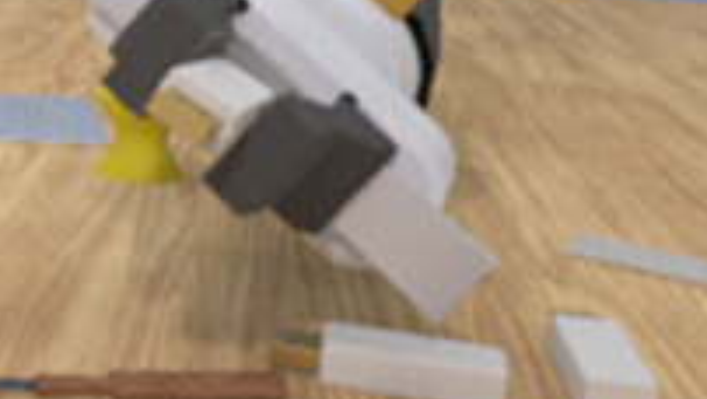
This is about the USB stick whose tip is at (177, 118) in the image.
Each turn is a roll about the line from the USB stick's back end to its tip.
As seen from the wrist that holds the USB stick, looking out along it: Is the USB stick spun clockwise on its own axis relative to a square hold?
Yes
